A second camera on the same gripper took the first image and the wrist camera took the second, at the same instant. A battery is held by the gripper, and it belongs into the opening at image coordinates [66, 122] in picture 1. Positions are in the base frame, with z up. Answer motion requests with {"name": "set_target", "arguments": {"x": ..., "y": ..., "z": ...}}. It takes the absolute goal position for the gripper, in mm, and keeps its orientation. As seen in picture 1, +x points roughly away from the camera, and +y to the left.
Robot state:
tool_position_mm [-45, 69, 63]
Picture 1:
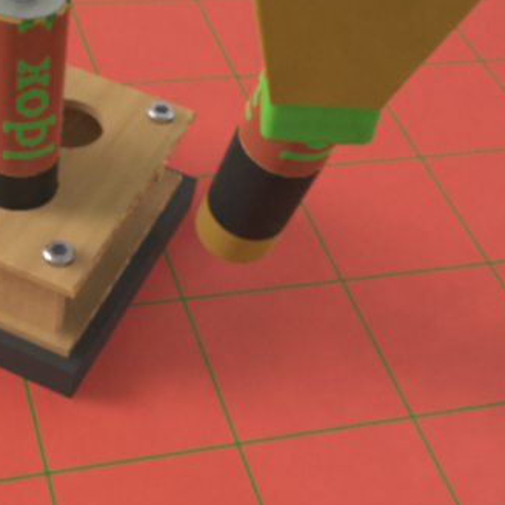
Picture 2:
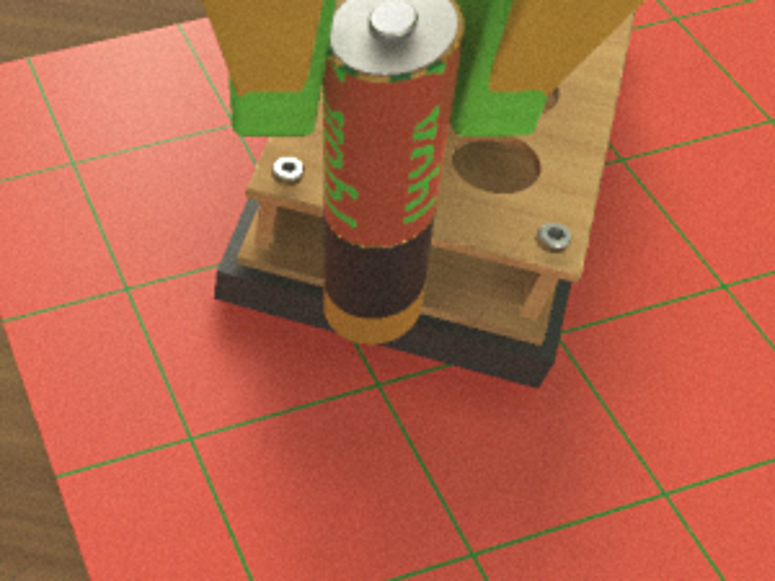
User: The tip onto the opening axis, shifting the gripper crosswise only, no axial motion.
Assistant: {"name": "set_target", "arguments": {"x": -18, "y": 99, "z": 63}}
